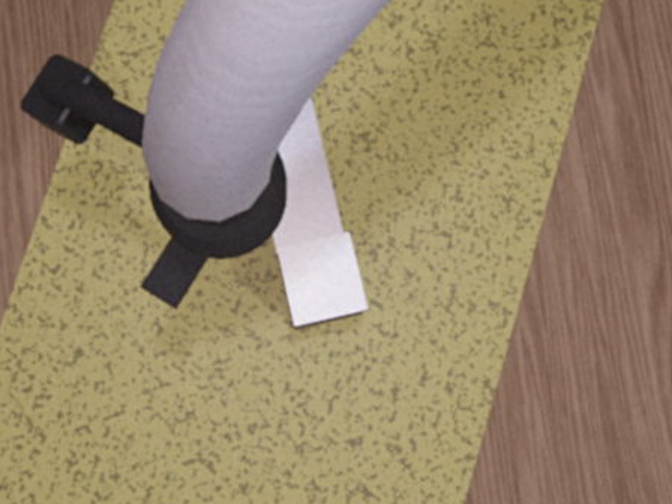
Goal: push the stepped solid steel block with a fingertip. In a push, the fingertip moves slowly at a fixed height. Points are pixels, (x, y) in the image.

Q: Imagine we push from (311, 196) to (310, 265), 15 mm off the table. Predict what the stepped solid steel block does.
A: It slides along with almost no turn.
